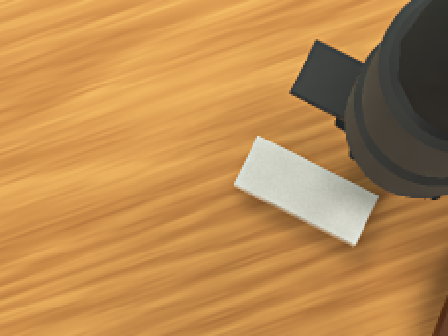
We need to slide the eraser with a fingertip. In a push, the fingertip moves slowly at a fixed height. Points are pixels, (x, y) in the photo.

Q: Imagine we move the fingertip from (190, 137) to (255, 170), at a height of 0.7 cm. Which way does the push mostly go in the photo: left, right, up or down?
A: right

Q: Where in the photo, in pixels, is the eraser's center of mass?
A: (306, 191)

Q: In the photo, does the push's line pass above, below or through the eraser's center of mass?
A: Through it

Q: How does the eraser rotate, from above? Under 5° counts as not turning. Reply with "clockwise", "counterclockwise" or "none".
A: none
